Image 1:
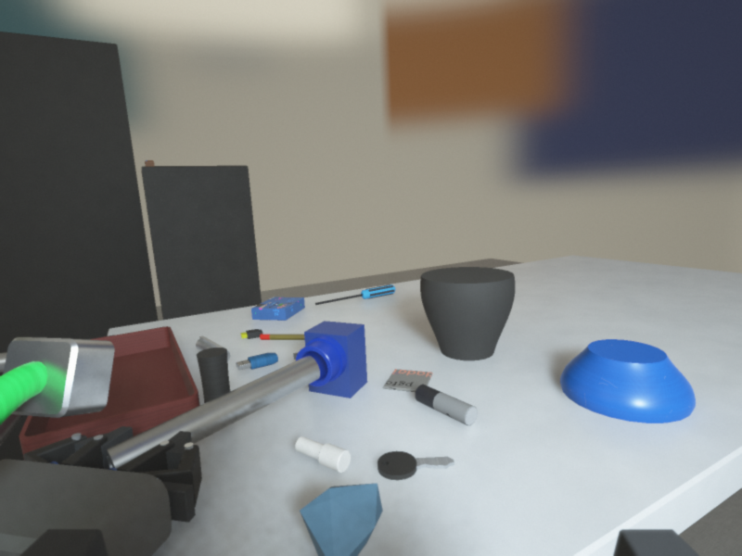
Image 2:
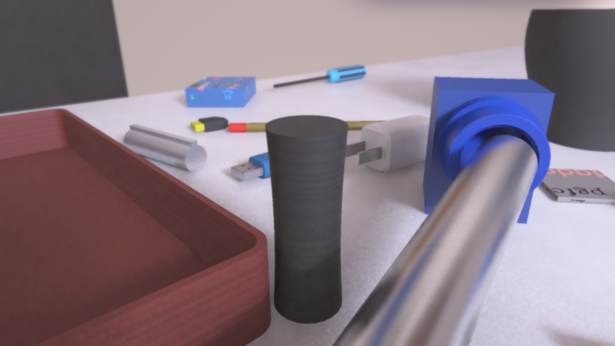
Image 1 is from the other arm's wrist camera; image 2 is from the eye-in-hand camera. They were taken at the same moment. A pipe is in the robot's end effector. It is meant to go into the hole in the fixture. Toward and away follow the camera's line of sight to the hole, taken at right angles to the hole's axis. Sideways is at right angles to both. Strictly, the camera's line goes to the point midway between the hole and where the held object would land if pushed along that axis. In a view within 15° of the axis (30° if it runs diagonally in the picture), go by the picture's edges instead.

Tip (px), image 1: [311, 367]
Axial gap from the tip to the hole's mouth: 3.8 mm
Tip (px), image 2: [504, 162]
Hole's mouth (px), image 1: [313, 366]
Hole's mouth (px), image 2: [497, 161]
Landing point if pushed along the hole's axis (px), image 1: [314, 365]
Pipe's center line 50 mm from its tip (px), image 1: [254, 396]

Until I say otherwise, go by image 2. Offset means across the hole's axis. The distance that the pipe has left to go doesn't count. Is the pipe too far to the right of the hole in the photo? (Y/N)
Y

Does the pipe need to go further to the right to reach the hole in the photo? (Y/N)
N
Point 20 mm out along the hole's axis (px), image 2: [509, 183]
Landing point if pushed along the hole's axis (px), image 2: [502, 159]
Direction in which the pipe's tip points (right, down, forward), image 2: [0.56, -0.40, 0.73]
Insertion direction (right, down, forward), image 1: [0.41, -0.19, 0.89]

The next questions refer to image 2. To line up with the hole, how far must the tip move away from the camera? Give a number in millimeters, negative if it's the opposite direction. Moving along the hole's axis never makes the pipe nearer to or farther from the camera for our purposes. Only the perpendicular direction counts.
0.0
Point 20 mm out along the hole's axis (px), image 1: [298, 377]

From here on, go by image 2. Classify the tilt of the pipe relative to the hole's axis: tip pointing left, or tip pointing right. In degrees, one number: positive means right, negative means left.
20
